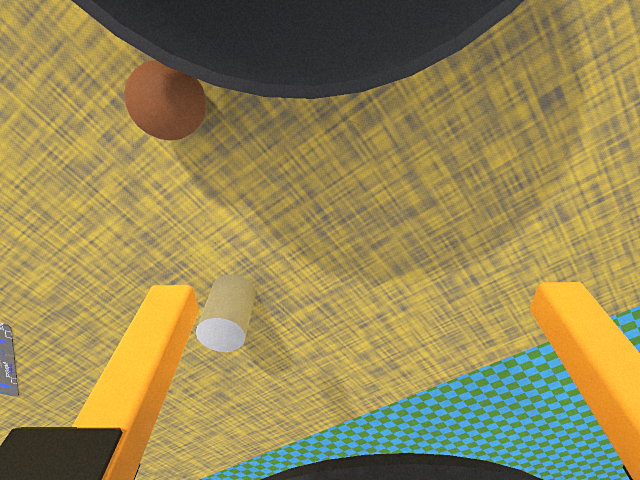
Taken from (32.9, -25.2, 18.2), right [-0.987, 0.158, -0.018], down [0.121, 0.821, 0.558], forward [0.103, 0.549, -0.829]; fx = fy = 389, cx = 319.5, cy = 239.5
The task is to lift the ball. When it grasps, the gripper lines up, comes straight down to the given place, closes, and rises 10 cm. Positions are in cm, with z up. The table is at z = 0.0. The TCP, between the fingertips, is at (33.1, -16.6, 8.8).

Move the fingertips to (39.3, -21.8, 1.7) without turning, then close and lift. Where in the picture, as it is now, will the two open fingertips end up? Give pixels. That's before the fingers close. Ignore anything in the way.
(62, 106) and (318, 101)

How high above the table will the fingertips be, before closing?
1.7 cm

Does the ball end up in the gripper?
Yes

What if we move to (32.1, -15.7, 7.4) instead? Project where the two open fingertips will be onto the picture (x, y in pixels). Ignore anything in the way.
(240, 286) and (538, 284)

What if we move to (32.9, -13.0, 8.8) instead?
(232, 367) and (521, 366)

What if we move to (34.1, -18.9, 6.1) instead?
(167, 199) and (475, 195)

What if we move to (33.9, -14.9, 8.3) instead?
(194, 325) and (495, 324)

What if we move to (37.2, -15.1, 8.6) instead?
(104, 333) and (402, 332)

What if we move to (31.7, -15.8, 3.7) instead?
(265, 227) and (511, 225)

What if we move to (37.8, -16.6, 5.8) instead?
(106, 259) and (374, 256)

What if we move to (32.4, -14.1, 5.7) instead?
(252, 289) and (508, 287)
